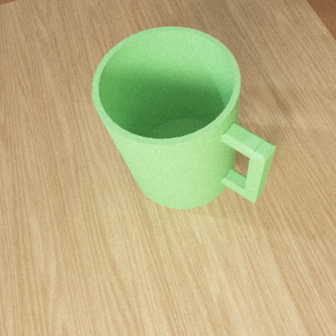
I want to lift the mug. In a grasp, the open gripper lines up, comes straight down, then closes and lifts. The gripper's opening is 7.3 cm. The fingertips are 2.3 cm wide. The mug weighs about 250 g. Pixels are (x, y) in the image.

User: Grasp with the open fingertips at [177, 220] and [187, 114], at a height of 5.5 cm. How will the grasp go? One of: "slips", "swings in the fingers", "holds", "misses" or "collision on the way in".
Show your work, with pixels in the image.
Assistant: Way in: clear.
The fingers overlap it by 4.5 cm from their tips.
Width at the pads: 0.8 cm
Once gripped, the pads press on it about 10° from head-on.
Weight: about 250 g
Center of mass: [185, 137], 3.4 cm horizontally from the middle of where it's gripped
The pads can hold that.
Answer: holds
